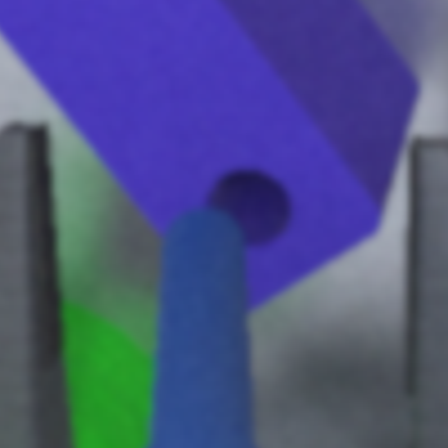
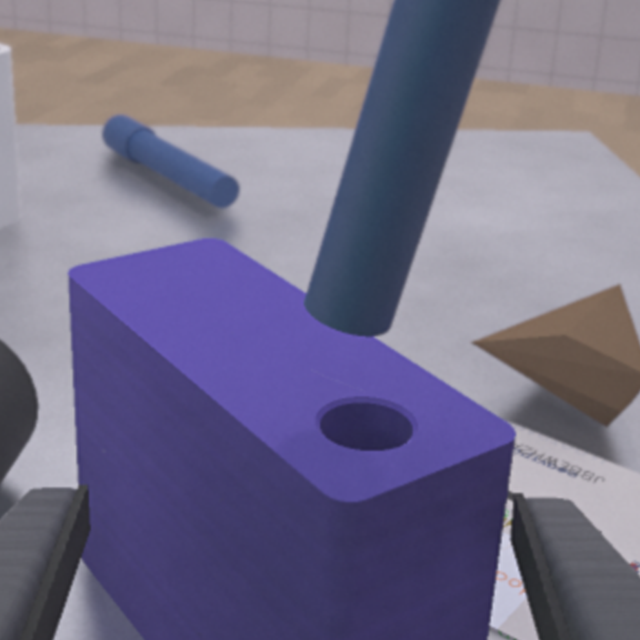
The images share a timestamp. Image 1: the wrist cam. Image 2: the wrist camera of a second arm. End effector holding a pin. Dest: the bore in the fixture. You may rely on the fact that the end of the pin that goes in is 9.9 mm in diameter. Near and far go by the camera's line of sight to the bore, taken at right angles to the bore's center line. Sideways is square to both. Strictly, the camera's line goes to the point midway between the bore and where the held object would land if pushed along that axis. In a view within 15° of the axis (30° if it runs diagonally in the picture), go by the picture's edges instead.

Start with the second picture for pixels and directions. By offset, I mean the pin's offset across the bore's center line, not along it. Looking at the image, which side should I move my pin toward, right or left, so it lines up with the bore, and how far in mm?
Right, 2.9 mm

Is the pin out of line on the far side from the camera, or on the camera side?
On the far side from the camera, 0.6 mm.

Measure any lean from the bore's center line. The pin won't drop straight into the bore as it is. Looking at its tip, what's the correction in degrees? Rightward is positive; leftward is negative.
+12.7°
